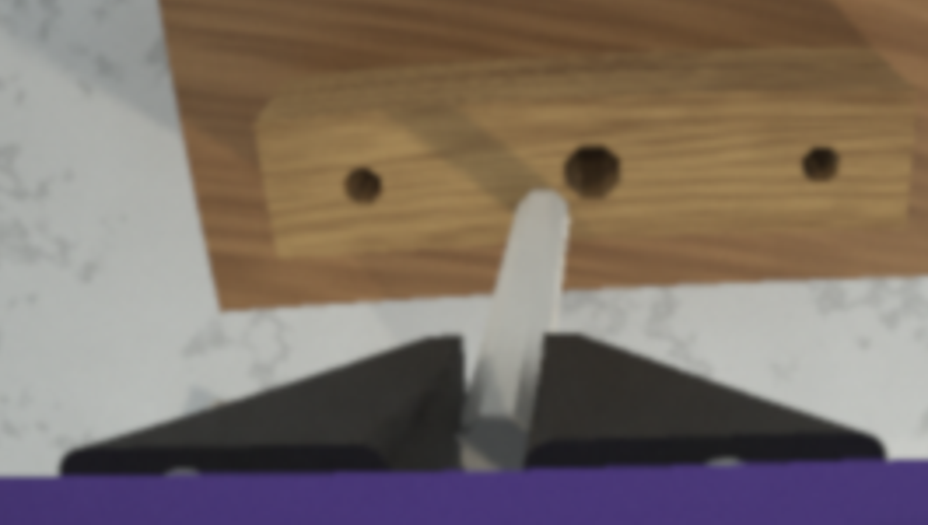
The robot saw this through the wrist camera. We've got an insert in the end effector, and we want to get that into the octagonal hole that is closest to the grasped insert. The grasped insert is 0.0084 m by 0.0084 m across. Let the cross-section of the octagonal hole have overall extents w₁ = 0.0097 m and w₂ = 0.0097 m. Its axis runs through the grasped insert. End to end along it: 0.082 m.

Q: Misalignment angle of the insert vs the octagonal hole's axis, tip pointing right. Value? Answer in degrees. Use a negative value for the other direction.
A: 3

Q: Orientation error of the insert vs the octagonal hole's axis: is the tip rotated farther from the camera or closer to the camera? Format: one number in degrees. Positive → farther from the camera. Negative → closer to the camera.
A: 6

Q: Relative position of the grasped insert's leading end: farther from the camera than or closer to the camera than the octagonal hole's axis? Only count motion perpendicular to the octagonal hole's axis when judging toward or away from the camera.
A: Farther

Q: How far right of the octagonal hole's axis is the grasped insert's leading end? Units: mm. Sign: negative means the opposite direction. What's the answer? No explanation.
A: -8.5

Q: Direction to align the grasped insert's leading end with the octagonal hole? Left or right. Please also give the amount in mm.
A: 8.5 mm right
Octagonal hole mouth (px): (592, 172)
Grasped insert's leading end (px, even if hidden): (543, 212)
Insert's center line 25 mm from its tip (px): (534, 262)
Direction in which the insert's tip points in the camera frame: [0.03, -0.46, 0.89]
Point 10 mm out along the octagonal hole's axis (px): (594, 193)
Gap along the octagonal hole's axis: 2.5 mm
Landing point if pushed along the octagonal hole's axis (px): (543, 207)
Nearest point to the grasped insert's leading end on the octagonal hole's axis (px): (592, 177)
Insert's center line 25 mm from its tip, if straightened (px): (542, 277)
